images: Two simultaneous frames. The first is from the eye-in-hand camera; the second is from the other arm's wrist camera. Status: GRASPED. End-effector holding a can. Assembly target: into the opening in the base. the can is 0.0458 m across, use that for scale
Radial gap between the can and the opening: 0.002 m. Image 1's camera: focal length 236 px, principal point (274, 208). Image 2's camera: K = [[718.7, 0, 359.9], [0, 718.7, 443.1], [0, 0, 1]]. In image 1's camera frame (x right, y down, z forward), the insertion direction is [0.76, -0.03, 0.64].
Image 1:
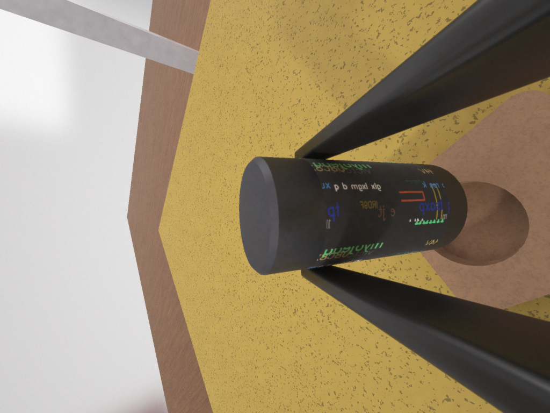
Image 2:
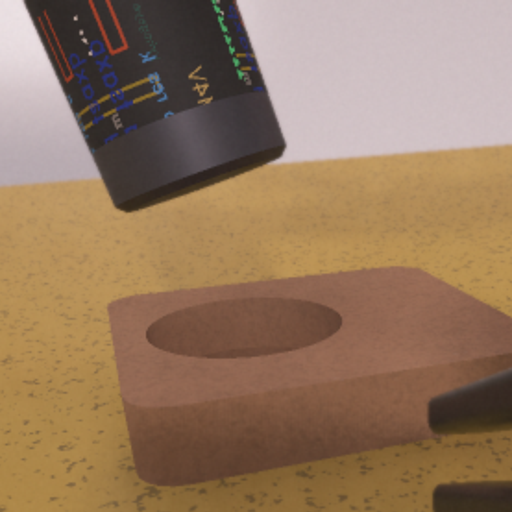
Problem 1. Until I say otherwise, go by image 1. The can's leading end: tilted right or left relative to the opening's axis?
Right
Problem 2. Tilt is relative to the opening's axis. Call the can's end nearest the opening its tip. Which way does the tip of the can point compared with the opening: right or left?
Right
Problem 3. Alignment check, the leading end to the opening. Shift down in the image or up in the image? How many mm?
Down, 10 mm
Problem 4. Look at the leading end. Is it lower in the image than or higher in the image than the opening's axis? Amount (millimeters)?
Higher, 10 mm
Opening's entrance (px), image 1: (467, 223)
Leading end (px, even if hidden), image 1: (422, 207)
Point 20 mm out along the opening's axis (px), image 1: (458, 226)
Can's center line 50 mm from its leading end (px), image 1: (347, 211)
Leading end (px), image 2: (204, 184)
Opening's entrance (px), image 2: (245, 324)
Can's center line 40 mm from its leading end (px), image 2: (136, 12)
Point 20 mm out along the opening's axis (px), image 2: (237, 245)
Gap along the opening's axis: 32 mm
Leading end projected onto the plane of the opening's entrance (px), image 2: (219, 309)
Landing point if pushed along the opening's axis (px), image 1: (440, 205)
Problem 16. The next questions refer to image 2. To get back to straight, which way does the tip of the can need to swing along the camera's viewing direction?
Away from the camera
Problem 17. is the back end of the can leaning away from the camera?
yes
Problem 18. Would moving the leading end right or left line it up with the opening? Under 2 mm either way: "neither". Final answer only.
Right
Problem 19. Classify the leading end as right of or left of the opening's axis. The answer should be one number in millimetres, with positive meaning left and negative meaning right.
6
